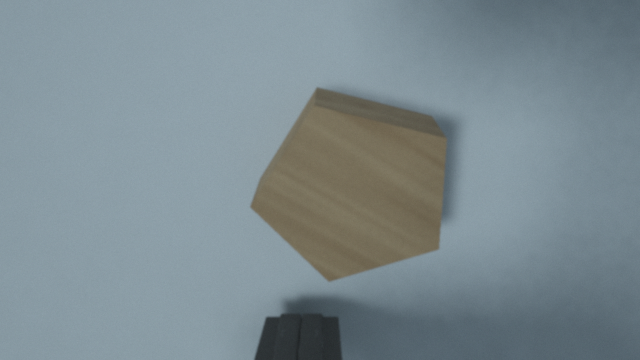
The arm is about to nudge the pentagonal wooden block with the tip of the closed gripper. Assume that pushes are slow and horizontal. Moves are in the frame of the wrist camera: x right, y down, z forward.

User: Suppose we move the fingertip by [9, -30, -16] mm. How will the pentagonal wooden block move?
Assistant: It slides along with almost no turn.

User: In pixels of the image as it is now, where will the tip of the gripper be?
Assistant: [338, 240]

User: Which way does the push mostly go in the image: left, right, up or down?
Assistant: up

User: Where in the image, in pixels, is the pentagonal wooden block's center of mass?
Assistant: [353, 186]

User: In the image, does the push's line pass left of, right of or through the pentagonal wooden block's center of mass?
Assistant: Through it

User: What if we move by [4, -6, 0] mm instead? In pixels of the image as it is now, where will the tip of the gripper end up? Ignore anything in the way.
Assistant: [320, 322]
